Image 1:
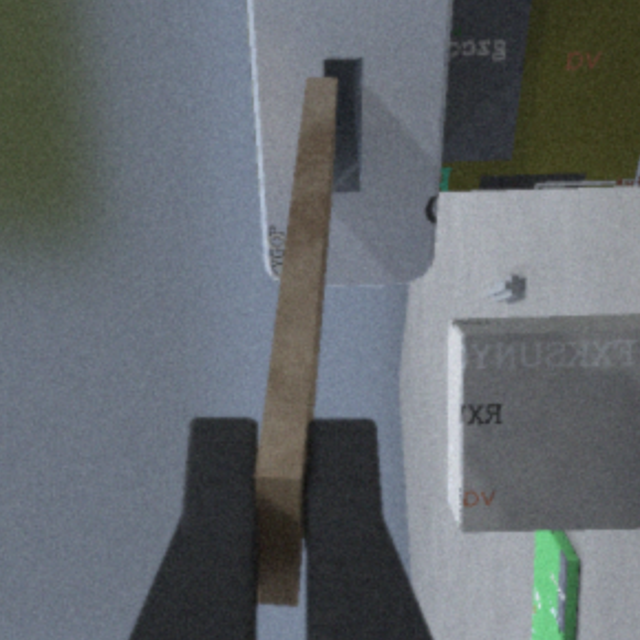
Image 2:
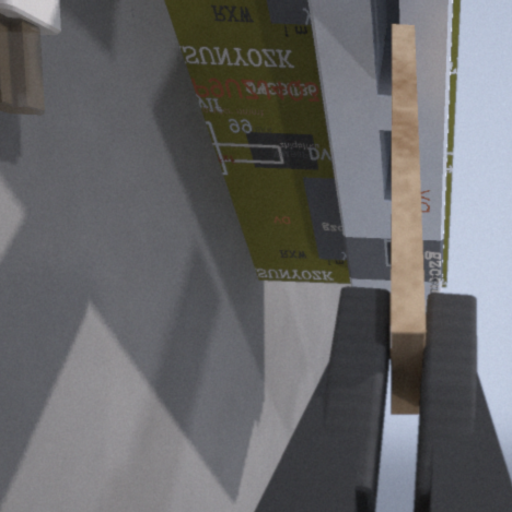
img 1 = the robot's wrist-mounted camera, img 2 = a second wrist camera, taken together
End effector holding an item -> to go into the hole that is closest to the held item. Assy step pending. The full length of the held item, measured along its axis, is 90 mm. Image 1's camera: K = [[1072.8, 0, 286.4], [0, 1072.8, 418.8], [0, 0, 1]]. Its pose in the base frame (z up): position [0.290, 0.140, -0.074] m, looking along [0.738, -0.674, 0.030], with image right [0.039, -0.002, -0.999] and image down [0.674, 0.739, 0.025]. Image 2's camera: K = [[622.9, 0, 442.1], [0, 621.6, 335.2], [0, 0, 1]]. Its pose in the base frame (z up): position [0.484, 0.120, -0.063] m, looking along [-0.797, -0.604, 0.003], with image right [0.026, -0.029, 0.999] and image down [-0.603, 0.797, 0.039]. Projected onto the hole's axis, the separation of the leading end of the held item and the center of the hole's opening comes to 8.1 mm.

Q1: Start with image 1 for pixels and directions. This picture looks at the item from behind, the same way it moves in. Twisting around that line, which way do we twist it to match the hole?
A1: Counterclockwise.
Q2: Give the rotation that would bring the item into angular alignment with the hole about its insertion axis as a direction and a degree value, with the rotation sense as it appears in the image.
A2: anticlockwise 3 deg
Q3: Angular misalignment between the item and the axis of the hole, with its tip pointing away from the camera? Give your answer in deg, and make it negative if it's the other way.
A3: -1
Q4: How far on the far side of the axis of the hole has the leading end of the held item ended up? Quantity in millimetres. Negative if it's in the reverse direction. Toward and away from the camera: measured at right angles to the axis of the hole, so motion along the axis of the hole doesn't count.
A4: -2.1
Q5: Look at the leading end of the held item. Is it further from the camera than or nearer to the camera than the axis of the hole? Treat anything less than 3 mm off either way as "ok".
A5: ok
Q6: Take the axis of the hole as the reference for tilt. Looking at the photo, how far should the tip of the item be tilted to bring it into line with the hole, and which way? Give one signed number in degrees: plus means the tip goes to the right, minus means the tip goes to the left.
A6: -4°
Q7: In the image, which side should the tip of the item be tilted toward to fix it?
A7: Left
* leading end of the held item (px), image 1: [319, 143]
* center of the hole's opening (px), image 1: [343, 128]
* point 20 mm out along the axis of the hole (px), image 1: [346, 189]
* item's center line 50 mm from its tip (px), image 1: [300, 329]
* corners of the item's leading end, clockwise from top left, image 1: [306, 76], [337, 77], [331, 204], [303, 203]
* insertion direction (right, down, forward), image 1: [0.00, -0.71, 0.70]
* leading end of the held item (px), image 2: [402, 75]
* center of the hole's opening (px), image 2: [387, 49]
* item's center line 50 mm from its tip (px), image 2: [404, 213]
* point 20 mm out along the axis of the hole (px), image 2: [380, 95]
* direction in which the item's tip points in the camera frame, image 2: [-0.05, -0.81, 0.58]
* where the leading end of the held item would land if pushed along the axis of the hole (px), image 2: [404, 56]
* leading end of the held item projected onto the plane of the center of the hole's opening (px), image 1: [319, 120]
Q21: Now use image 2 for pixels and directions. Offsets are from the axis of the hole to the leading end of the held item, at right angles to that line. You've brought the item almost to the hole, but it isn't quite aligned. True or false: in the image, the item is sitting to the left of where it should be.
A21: False
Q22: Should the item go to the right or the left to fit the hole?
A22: It should go to the left.
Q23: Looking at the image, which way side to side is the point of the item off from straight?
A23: Left
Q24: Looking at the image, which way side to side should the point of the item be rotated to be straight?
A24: Right
